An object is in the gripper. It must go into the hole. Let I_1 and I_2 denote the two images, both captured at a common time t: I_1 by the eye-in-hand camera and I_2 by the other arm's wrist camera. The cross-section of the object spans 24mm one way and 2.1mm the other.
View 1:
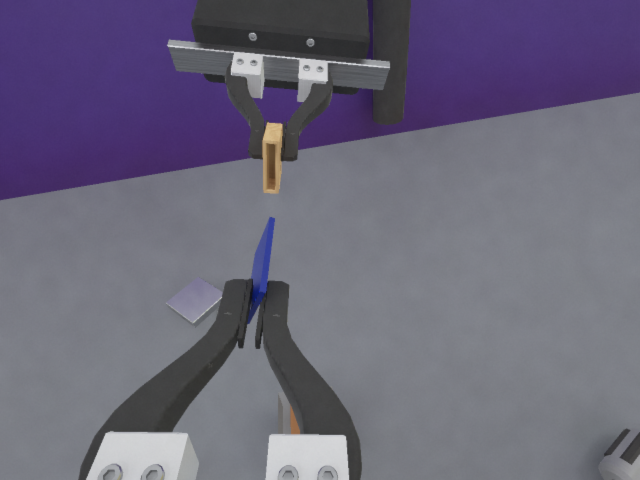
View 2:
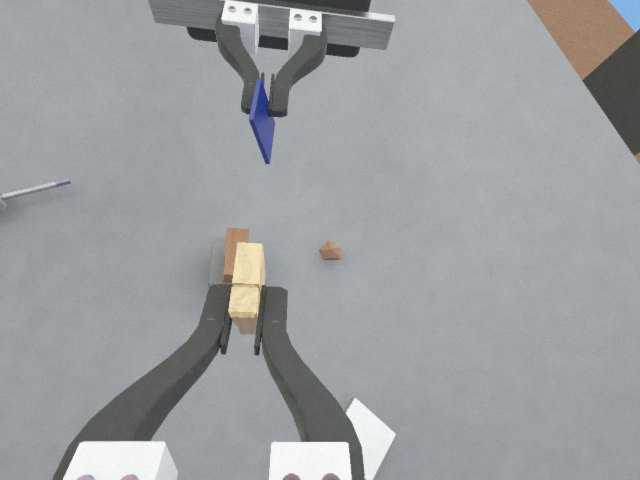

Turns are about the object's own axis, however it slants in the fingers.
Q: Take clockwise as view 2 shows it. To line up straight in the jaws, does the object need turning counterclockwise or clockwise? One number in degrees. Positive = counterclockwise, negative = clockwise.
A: -16
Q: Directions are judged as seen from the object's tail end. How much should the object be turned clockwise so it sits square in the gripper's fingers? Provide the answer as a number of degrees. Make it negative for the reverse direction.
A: -16
